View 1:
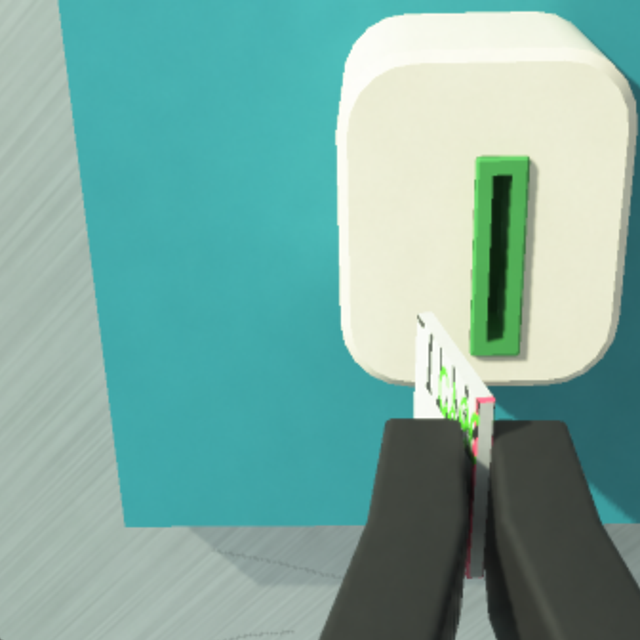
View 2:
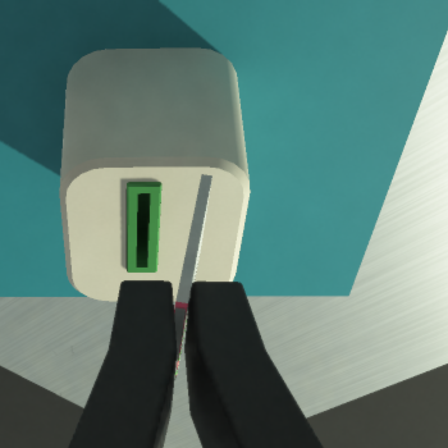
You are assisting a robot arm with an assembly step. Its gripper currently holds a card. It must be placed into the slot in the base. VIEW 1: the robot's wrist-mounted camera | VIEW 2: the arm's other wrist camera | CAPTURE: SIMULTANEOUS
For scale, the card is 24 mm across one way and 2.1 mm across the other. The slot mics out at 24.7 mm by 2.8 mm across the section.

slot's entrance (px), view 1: [499, 261]
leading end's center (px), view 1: [421, 392]
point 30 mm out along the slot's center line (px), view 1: [520, 338]
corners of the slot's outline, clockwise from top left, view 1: [492, 175], [512, 175], [504, 342], [486, 342]
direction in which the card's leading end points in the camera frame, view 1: [-0.17, -0.47, 0.87]
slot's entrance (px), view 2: [142, 232]
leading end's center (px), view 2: [200, 216]
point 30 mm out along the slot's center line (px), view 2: [144, 341]
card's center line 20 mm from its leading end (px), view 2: [185, 294]
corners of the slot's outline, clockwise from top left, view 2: [137, 193], [150, 193], [147, 267], [136, 267]
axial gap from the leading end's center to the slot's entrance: 10 mm
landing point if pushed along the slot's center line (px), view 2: [198, 181]
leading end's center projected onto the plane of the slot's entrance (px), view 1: [419, 365]
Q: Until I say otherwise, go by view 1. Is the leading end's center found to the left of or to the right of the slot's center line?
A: left
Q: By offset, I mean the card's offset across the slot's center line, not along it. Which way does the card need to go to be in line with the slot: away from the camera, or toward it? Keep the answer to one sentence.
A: It needs to go toward the camera.
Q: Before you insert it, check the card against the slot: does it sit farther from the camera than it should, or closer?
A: Farther
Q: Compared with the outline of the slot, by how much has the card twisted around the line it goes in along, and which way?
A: Clockwise, 2°.
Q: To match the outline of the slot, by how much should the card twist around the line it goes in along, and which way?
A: Anticlockwise, 2°.
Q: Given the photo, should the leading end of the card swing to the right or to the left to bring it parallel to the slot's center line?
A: right
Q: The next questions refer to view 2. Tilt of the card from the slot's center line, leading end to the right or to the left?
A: right
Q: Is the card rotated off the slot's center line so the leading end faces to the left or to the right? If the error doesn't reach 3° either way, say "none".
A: right
